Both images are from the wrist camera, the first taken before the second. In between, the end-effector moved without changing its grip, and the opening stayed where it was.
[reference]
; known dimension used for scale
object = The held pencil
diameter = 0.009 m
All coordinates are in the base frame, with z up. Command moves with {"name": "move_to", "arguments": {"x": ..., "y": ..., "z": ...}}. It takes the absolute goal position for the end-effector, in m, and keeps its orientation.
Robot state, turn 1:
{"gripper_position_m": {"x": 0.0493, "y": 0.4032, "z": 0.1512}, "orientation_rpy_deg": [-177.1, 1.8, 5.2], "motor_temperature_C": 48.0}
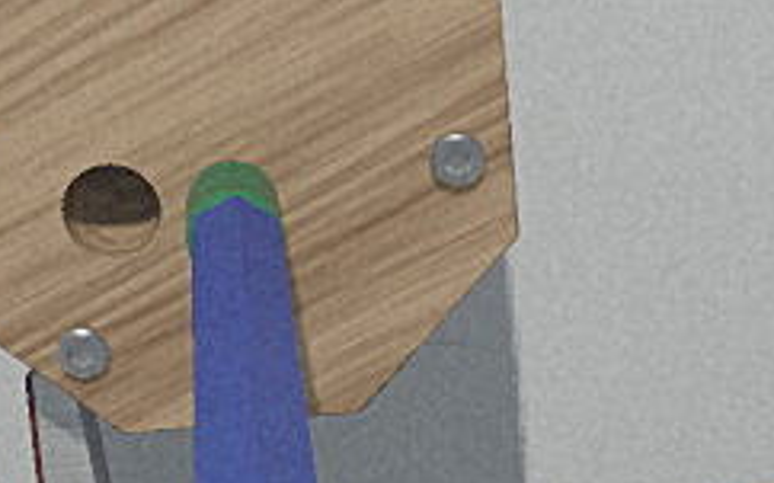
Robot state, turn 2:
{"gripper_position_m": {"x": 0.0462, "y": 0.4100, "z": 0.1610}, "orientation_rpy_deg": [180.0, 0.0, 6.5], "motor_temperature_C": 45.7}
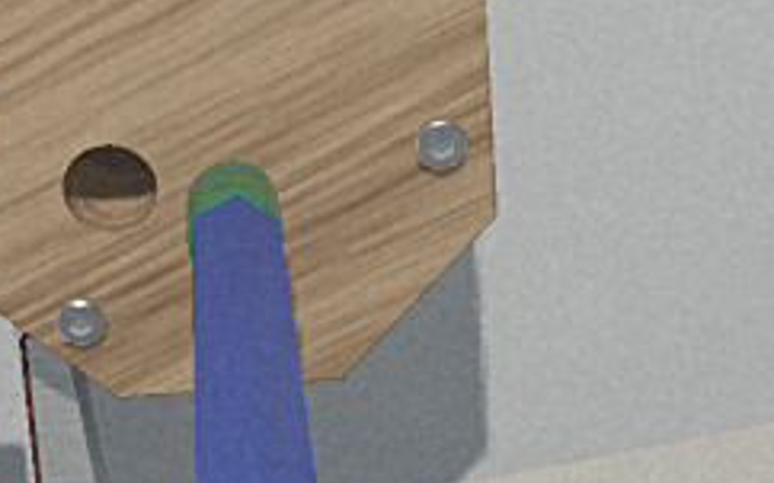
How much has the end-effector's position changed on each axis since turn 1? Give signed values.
{"x": -0.0031, "y": 0.0068, "z": 0.0098}
